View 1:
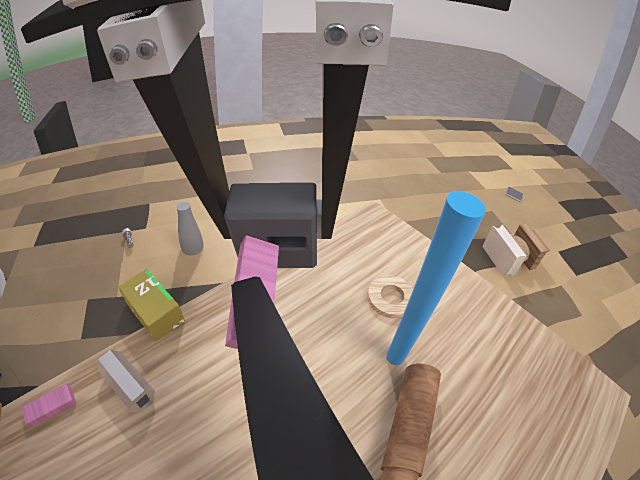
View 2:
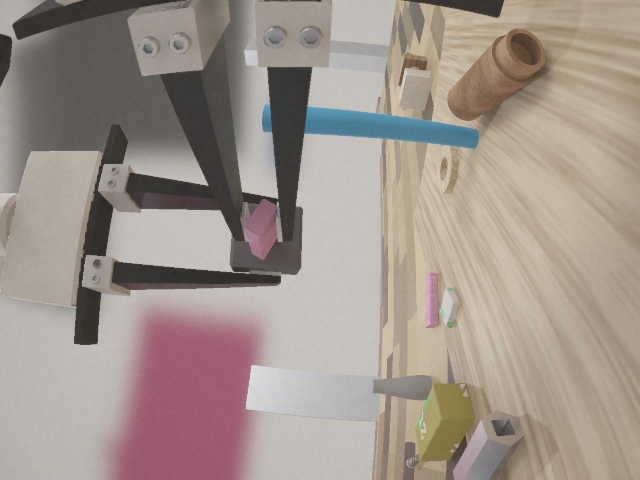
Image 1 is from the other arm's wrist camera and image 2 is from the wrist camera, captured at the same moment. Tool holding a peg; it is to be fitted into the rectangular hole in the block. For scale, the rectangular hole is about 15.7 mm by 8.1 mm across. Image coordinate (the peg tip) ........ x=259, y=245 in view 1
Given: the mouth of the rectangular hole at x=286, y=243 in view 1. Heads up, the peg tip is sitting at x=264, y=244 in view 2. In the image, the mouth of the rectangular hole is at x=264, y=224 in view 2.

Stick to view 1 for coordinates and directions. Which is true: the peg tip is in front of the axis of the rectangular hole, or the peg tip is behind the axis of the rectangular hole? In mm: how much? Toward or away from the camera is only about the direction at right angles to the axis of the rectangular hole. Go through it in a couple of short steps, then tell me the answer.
View 1: tip at x=259, y=245, rectangular hole at x=286, y=243
View 2: tip at x=264, y=244, rectangular hole at x=264, y=224
Let g be the gap along the axis, d the offset away from view 1's camera, and s the offset to the right in view 1
s ≈ -11.0 mm
In view 1 it looks 1.7 mm out along the axis: 0.81 g + 0.58 d + 0.03 s = 1.7
In view 2 it looks 0.8 mm across the axis (right is positive): 0.98 d + 0.18 s = 0.8
Solving: g = 0.5 mm, d = 2.8 mm
Answer: Behind, 2.8 mm

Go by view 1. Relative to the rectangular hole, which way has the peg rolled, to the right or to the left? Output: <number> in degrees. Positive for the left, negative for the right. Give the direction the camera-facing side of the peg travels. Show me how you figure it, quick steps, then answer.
Across its tip, its midline runs from x=242, y=240 to x=276, y=250
Matched to the rectangular hole, that would run from x=241, y=245 to x=277, y=245
So it's rolled about 28° to the right
Answer: -28

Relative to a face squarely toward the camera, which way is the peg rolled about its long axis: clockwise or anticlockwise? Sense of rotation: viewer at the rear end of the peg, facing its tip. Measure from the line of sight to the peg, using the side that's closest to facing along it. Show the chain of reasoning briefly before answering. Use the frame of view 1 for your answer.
Across its tip, its midline runs from x=242, y=240 to x=276, y=250
Square to the camera, that would run from x=241, y=243 to x=277, y=248
So it's rolled about 16° clockwise
Answer: Clockwise

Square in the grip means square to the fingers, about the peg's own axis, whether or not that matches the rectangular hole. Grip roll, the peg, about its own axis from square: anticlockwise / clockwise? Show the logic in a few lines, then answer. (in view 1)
Across its tip, its midline runs from x=242, y=240 to x=276, y=250
Square in the fingers, that would run from x=241, y=245 to x=277, y=245
So it's rolled about 29° clockwise
Answer: Clockwise

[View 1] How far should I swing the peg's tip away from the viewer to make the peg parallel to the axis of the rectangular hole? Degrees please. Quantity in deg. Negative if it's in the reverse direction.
-3

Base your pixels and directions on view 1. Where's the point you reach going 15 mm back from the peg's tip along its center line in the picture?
x=255, y=275

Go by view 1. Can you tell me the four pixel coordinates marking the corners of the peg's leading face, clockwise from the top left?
x=245, y=235, x=279, y=246, x=272, y=255, x=239, y=245

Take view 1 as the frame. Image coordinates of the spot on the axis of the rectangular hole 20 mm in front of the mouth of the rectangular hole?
x=283, y=286

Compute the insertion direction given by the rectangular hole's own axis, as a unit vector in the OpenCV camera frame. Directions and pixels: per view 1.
[0.00, -0.80, 0.60]

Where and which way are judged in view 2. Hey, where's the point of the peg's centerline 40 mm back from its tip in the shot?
x=261, y=221

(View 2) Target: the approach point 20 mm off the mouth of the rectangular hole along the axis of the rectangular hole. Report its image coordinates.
x=264, y=212

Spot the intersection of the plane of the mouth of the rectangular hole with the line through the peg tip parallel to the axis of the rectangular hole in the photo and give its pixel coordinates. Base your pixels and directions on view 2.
x=264, y=245

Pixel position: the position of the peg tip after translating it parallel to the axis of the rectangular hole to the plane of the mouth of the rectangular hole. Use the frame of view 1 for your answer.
x=259, y=244
